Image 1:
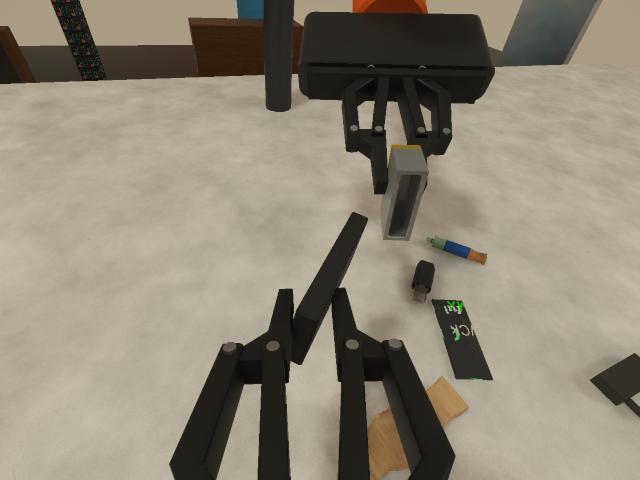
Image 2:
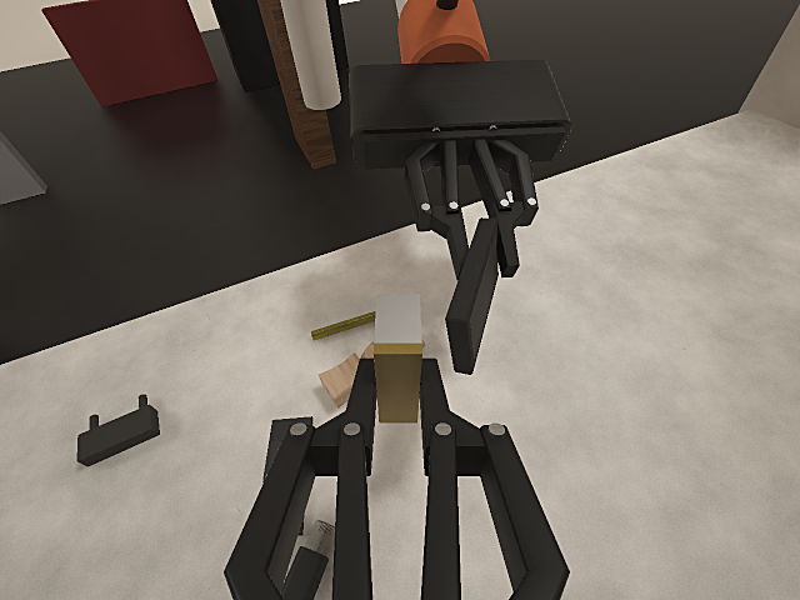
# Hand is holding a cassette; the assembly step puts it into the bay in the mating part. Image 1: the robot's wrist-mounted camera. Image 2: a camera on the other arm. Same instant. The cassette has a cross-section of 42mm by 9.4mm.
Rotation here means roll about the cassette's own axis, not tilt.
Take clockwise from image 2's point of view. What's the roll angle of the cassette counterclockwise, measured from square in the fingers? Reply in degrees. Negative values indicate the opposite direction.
+12
